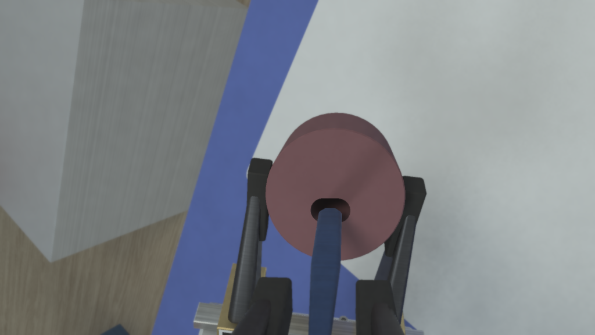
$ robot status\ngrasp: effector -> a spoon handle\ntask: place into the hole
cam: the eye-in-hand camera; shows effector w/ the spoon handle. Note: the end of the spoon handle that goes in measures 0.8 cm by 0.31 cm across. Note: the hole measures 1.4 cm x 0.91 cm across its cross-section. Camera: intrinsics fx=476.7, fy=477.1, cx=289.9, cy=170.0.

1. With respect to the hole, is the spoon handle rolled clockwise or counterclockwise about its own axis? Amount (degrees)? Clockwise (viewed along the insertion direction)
0.0°

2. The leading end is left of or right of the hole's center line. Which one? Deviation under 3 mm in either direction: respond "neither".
neither
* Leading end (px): [330, 210]
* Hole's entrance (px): [330, 210]
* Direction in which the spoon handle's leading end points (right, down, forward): [0.11, -0.26, 0.96]
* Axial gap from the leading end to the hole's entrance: 0.0 cm
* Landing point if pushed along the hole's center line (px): [330, 210]
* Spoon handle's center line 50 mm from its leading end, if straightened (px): [324, 278]
